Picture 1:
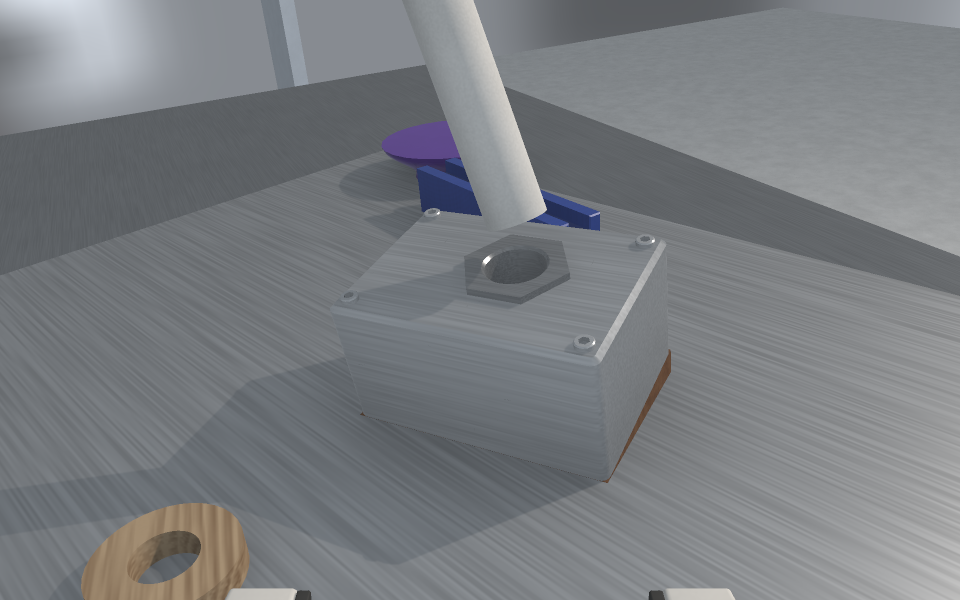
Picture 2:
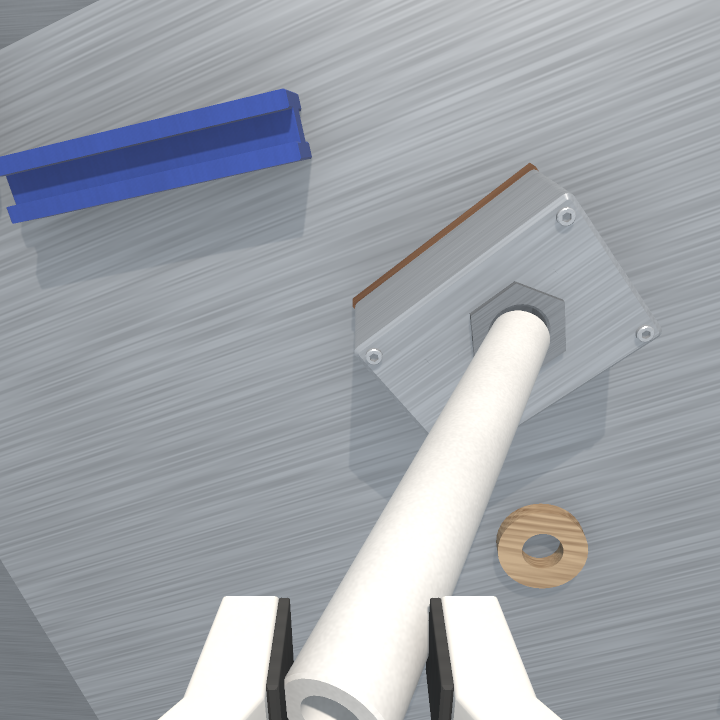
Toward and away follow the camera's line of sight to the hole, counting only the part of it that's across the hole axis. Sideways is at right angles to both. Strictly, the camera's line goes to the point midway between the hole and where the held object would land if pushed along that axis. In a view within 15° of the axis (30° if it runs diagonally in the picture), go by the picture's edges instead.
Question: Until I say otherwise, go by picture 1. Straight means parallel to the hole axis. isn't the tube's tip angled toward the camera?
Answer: yes
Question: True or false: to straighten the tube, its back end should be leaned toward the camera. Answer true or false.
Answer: true
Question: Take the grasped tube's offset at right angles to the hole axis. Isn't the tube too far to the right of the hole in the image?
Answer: Yes
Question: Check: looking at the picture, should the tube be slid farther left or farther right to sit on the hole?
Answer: Farther left
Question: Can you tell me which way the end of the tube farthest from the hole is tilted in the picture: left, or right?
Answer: Left
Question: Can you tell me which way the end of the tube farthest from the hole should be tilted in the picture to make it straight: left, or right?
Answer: Right
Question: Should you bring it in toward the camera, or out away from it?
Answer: In toward the camera
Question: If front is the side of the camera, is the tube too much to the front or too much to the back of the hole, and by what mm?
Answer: Too much to the back, 4 mm.
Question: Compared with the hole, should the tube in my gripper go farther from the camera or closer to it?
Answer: It should go closer to the camera.
